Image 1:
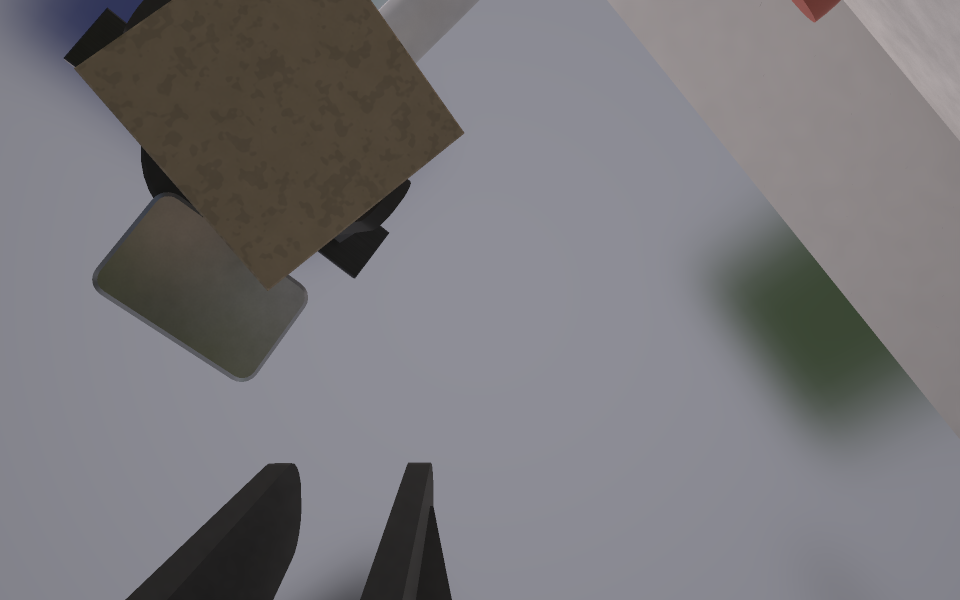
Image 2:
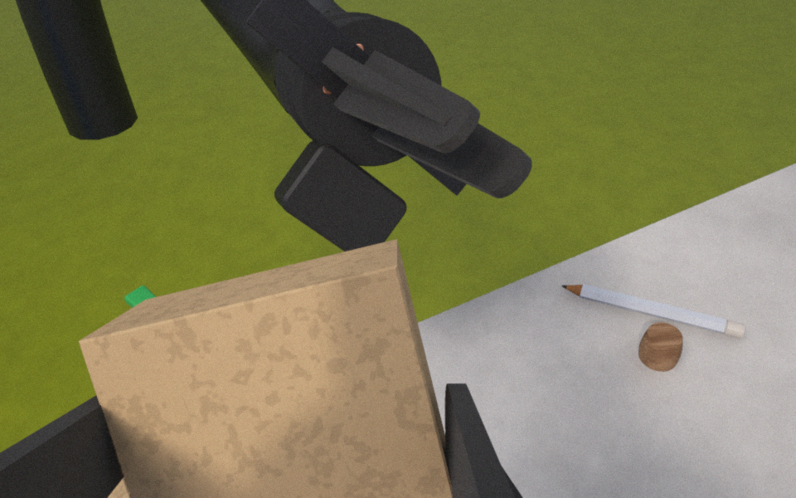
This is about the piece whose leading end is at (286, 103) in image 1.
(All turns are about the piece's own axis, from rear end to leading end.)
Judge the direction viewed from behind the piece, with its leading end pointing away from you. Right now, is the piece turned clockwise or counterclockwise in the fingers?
Counterclockwise
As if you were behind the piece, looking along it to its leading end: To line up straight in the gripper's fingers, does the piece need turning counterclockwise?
No
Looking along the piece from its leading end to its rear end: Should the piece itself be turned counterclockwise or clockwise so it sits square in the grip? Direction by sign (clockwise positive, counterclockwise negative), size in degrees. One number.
-13
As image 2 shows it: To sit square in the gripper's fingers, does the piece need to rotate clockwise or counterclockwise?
Clockwise
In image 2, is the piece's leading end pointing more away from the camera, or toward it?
Away
